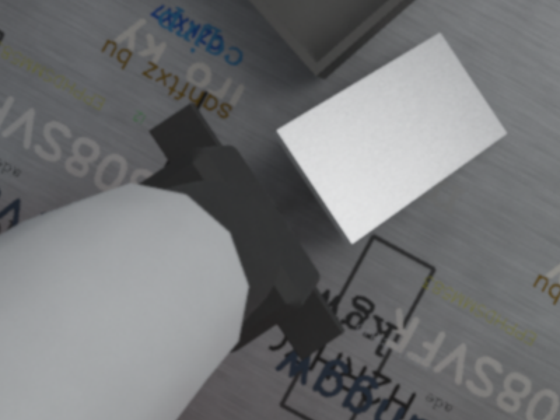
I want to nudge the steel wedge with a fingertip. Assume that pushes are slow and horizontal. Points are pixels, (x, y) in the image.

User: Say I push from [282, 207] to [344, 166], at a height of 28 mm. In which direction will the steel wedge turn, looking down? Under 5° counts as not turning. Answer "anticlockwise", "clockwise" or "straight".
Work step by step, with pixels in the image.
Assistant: In the image, it goes mostly right.
The center of mass is at [374, 148].
The push's line passes through the center of mass.
Pushing right, through the center of mass, slides it with almost no turn.
Answer: straight
